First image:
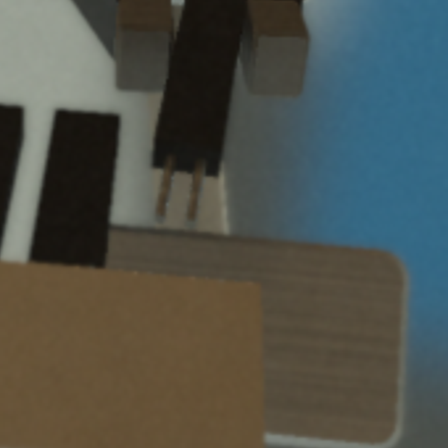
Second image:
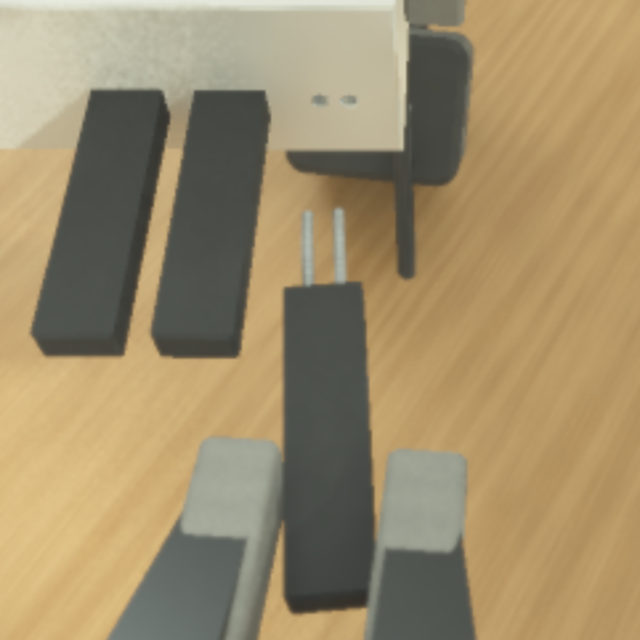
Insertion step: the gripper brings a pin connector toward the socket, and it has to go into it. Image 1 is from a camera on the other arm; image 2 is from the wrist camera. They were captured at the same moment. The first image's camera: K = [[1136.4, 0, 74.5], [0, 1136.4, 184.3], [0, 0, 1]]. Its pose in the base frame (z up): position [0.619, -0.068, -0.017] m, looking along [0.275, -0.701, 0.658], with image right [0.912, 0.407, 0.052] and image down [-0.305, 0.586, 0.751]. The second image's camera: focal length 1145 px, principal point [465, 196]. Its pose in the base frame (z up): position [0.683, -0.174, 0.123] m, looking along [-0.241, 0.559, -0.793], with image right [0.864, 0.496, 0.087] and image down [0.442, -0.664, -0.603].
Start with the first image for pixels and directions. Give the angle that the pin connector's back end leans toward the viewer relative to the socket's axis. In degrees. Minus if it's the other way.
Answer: 0
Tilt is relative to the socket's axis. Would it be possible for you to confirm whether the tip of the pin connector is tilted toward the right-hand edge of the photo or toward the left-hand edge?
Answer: It is tilted toward the left-hand edge.
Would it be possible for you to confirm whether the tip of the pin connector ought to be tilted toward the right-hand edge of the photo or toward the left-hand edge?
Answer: It ought to be tilted toward the right-hand edge.
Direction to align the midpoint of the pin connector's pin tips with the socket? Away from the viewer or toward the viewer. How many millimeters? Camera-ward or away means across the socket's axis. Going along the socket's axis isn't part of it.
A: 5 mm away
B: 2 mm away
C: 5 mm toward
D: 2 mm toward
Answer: B
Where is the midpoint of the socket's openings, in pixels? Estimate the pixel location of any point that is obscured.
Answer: [173, 337]
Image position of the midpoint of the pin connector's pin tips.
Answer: [174, 221]
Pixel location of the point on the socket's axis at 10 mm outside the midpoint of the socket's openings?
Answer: [177, 242]
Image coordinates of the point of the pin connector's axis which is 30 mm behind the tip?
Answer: [213, 14]
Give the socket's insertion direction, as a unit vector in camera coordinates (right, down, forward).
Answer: [-0.10, 0.68, -0.72]
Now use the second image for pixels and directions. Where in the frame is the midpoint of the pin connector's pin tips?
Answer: [322, 213]
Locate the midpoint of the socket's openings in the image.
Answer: [334, 101]
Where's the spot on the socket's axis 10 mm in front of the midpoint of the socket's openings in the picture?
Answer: [326, 195]
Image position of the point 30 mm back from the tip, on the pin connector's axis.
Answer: [331, 579]
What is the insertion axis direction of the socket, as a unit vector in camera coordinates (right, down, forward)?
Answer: [0.00, -0.81, 0.58]
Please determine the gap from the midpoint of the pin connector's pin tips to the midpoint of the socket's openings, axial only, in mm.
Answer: 11 mm
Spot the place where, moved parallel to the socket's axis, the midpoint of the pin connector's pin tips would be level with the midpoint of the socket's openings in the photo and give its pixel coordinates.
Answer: [331, 113]
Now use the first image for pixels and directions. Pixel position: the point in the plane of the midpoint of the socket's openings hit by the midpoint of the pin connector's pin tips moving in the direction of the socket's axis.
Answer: [169, 322]
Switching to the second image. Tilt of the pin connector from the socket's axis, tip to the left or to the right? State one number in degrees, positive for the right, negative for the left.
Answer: -5
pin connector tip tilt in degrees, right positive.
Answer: -5
